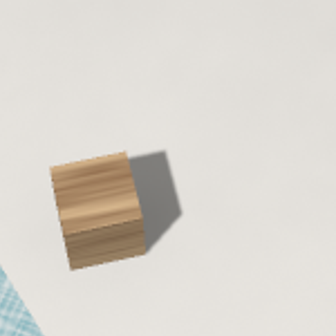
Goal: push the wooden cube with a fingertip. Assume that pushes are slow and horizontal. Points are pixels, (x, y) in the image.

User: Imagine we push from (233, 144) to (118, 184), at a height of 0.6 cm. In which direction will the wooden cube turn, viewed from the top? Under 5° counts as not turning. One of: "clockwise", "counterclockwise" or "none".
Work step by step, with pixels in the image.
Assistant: In the image, it goes mostly left.
The center of mass is at (98, 211). Projected to the push's height, it's at (99, 220).
The push's line passes above the center of mass.
Pushing left, above the center of mass, turns it counterclockwise.
Answer: counterclockwise
